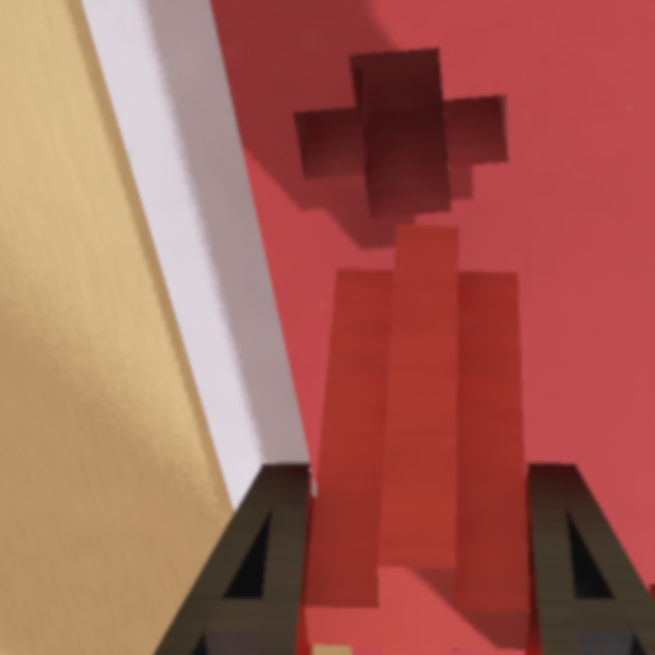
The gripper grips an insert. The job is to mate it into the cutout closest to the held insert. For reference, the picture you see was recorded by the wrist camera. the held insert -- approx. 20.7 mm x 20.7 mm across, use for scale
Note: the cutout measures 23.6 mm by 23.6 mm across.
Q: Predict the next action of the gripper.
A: Tilt the insert's rear end 4° right, pivoting on its tip. Roll it 4° counterclockwise, as seen from its rear end. Shift the insert 2 mm left and 15 mm to the near side. Then slide it straight in.
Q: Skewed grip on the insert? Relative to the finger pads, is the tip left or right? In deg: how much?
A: Right, 1°
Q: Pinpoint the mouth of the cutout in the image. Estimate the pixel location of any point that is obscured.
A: [402, 137]
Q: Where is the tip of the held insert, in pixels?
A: [427, 291]
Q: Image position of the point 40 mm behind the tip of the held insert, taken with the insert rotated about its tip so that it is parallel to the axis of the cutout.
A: [445, 588]
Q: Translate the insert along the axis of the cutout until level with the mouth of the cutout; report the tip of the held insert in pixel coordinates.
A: [423, 234]
